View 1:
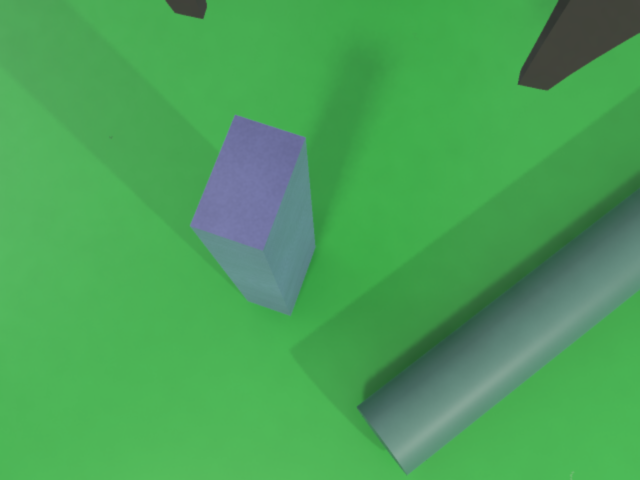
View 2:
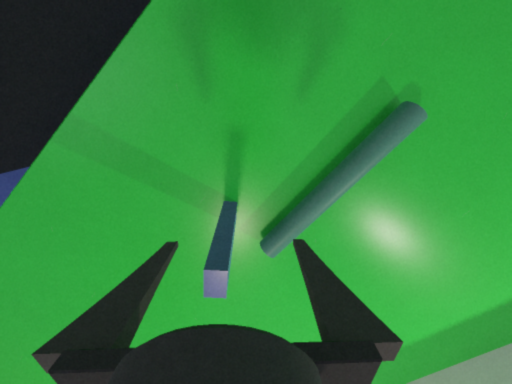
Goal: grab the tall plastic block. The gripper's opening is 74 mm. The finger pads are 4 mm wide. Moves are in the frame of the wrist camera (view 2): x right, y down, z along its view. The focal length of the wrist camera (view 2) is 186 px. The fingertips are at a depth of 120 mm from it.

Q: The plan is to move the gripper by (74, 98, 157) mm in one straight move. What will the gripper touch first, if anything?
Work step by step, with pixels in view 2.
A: Path of the gripper's tip: (236, 242) to (296, 279)
Height above the table: 109 mm to 6 mm
After 34 mm, a finger hits the tall plastic block at (203, 275).
Answer: The tall plastic block

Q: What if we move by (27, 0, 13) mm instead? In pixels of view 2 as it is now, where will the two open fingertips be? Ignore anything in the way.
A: (223, 238) and (326, 236)

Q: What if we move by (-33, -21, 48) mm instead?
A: (163, 204) and (246, 203)

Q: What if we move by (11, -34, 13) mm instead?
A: (201, 191) and (304, 189)

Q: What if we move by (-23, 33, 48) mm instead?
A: (175, 264) and (257, 263)
